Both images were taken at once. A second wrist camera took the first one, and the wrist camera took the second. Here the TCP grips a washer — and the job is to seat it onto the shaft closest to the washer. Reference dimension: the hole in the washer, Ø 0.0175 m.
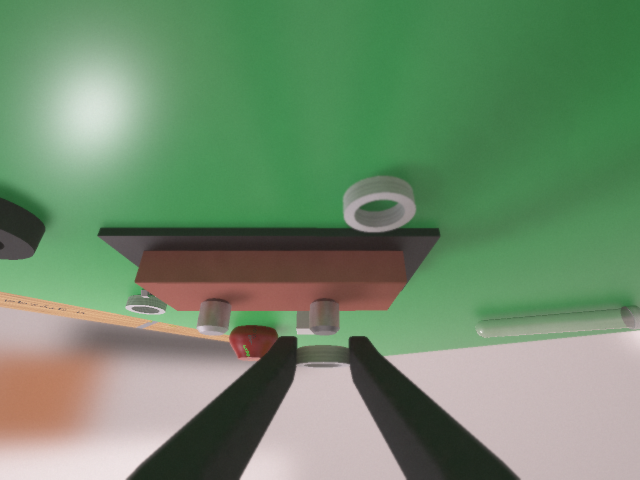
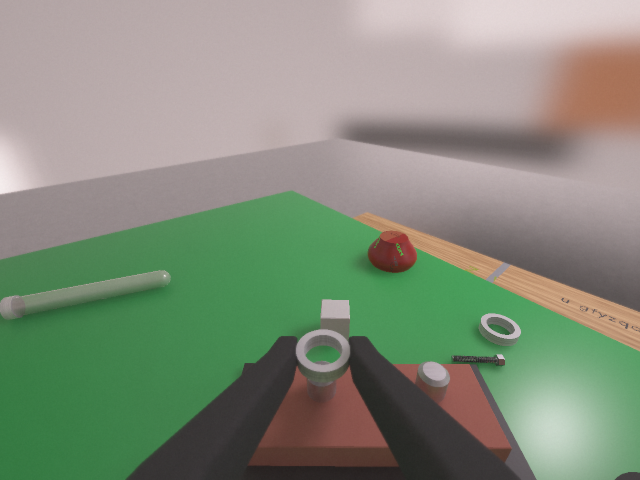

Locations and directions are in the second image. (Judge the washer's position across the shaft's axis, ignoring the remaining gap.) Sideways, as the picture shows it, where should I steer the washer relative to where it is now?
Further left
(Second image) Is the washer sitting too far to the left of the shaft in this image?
No
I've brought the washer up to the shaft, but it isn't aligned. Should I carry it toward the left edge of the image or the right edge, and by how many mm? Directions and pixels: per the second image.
The left edge, 0.8 mm
